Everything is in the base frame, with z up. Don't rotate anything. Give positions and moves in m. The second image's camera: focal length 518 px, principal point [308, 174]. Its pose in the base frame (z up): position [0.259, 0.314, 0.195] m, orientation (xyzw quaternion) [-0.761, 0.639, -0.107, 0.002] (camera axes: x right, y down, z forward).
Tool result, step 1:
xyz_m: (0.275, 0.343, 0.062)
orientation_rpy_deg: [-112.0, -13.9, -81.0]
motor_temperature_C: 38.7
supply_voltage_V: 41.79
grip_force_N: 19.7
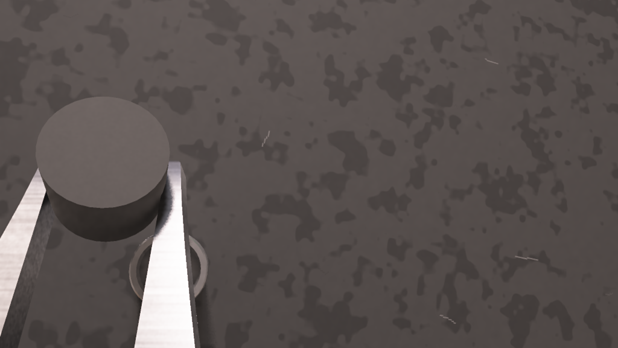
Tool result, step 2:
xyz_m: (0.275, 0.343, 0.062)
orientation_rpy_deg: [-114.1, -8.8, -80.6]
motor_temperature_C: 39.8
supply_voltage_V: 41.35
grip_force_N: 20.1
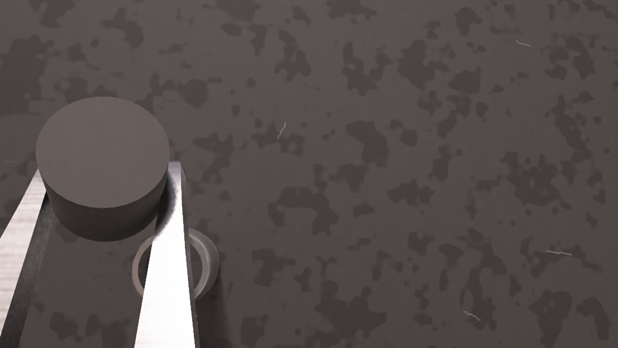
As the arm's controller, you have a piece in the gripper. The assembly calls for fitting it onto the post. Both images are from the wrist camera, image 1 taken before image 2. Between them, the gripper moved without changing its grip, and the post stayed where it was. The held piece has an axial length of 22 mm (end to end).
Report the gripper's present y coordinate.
0.343 m

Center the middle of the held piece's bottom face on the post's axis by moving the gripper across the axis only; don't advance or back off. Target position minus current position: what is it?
(-0.016, -0.018, 0.000)
